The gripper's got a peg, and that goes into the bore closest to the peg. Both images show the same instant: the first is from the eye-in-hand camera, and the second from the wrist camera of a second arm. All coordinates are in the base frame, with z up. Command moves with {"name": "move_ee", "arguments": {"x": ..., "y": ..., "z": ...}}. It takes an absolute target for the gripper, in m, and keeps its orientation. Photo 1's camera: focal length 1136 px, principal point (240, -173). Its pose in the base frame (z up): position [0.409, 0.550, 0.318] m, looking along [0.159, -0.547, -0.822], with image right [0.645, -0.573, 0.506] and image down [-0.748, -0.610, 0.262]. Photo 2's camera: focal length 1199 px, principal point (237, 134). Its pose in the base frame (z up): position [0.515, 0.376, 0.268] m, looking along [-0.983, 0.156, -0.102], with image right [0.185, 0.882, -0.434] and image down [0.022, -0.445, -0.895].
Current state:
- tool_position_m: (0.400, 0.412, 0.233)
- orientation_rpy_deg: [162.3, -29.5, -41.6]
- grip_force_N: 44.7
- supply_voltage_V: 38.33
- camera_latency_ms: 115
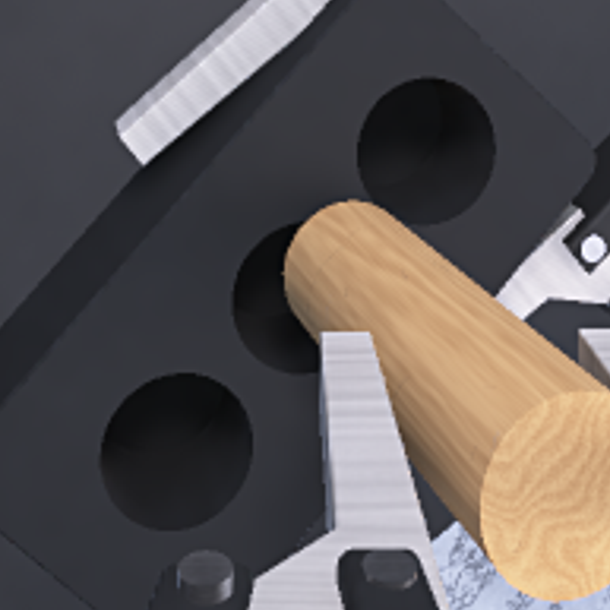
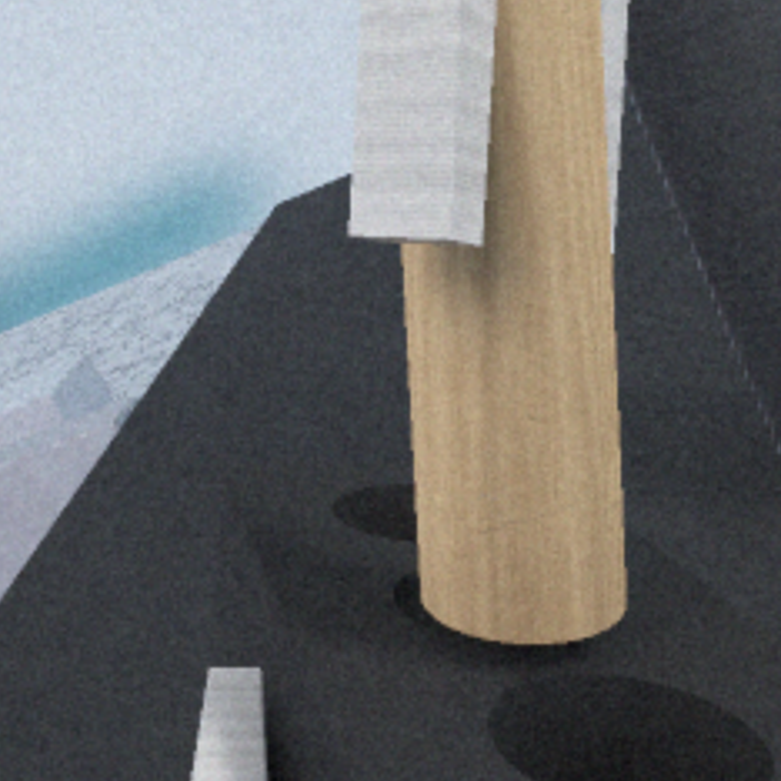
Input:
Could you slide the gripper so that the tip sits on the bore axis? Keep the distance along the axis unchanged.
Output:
{"name": "move_ee", "arguments": {"x": 0.392, "y": 0.413, "z": 0.233}}
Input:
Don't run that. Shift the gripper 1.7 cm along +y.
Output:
{"name": "move_ee", "arguments": {"x": 0.400, "y": 0.429, "z": 0.233}}
